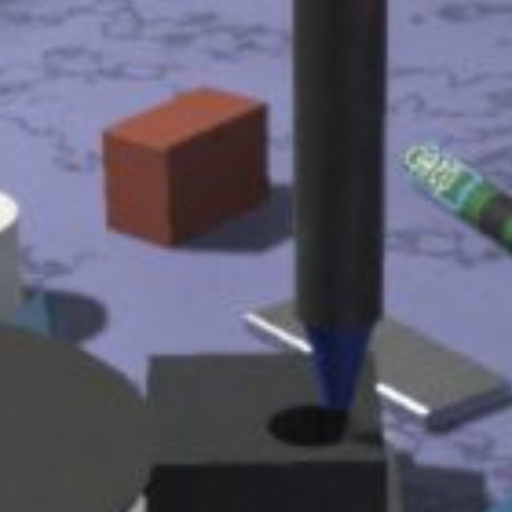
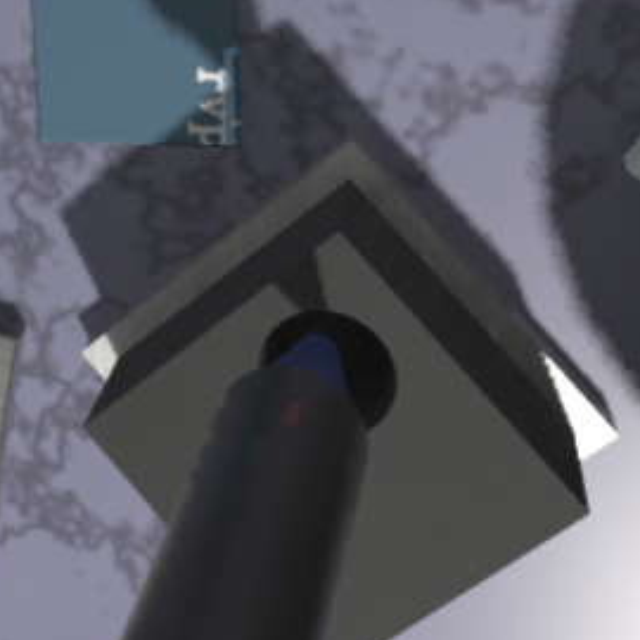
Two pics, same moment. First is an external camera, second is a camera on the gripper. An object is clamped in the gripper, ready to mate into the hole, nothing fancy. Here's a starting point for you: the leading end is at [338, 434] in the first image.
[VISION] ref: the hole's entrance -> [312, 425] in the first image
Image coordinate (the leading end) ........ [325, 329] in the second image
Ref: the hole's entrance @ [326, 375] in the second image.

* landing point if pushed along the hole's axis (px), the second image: [325, 328]
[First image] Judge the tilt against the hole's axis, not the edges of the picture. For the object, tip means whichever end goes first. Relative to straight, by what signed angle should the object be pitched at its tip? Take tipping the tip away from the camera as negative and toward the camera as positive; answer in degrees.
-5°
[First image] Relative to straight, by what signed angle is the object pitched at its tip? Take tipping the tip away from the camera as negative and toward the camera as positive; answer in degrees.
+5°
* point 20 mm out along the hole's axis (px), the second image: [313, 448]
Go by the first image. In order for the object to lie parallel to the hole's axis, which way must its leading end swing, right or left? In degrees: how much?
0°
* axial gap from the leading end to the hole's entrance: 0.2 mm
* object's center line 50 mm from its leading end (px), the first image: [339, 210]
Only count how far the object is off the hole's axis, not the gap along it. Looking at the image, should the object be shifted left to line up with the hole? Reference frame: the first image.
Yes
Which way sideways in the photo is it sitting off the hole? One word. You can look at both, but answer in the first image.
right
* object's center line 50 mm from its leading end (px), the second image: [254, 551]
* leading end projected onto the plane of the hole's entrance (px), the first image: [338, 435]
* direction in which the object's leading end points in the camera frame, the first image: [-0.01, 0.89, 0.45]
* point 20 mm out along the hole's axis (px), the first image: [312, 342]
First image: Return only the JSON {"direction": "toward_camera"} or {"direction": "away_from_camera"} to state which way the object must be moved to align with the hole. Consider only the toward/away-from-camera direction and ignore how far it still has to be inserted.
{"direction": "away_from_camera"}
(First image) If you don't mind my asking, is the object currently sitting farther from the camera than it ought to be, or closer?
closer
